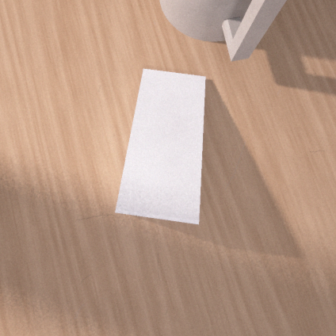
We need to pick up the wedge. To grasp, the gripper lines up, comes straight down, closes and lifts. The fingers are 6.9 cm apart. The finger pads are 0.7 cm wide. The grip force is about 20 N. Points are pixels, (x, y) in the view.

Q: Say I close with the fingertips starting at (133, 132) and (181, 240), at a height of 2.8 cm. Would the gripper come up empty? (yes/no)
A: yes
